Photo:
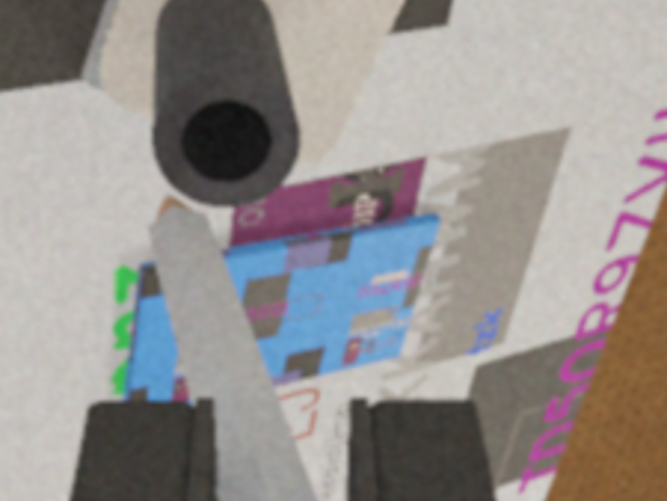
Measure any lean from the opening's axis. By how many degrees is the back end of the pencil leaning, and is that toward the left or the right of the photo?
7.0°, toward the right.
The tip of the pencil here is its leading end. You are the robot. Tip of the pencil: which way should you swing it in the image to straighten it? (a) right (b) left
a
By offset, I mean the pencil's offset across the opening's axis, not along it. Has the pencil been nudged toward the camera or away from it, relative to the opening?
Away from it
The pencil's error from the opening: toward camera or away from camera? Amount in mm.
Away from camera, 8.5 mm.
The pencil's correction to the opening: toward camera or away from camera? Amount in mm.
Toward camera, 8.5 mm.
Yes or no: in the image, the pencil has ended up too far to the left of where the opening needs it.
Yes
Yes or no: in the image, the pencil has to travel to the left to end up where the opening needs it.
No
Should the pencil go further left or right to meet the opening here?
right
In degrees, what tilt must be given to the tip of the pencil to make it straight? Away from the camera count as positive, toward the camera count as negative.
-5.7°
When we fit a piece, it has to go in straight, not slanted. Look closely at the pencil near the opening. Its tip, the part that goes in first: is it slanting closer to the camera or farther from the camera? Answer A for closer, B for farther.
B
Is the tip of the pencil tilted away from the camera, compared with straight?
Yes
